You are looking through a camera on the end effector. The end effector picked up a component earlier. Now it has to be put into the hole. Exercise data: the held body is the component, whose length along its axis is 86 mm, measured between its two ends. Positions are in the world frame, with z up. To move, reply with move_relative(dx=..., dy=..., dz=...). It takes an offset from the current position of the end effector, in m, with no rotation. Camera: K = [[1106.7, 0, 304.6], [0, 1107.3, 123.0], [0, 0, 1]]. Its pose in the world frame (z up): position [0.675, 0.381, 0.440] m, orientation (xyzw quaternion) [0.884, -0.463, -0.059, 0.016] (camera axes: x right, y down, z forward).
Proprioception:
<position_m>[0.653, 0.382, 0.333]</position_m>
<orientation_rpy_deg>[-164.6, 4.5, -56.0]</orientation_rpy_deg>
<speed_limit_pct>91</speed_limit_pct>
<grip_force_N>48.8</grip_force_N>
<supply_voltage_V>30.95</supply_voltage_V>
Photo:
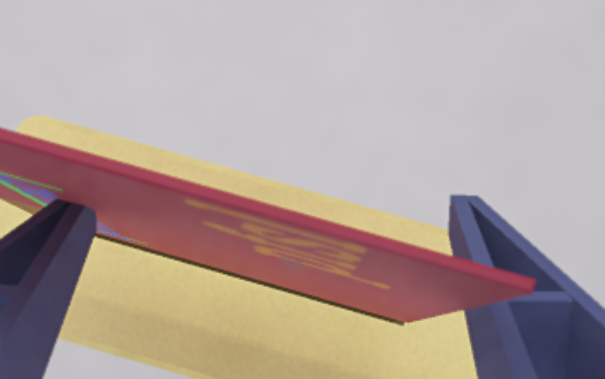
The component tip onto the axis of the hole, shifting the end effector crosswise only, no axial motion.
move_relative(dx=0.000, dy=0.000, dz=0.000)
